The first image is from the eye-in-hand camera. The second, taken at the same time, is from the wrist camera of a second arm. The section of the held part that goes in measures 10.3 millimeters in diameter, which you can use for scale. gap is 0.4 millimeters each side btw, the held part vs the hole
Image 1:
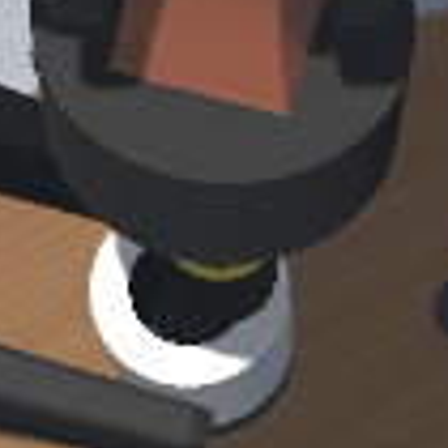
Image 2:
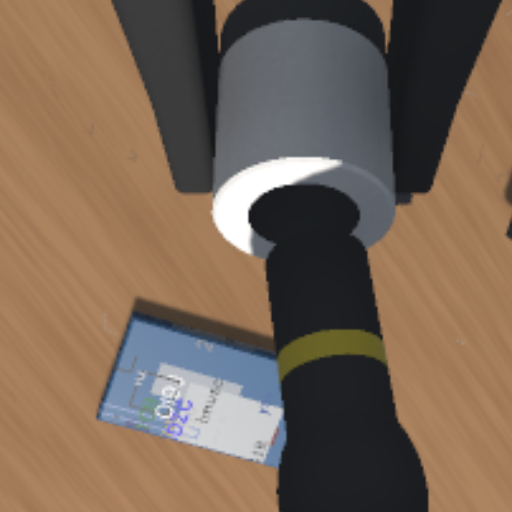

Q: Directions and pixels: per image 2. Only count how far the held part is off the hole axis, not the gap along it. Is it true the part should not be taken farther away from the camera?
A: Yes
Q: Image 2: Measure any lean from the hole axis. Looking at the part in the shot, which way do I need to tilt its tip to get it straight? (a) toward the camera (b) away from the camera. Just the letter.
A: b
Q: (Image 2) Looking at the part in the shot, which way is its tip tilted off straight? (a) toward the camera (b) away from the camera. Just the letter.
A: a
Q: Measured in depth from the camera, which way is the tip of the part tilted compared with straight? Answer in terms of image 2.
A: Toward the camera
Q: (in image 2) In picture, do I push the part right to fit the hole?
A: No
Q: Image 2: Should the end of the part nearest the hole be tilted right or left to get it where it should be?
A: right
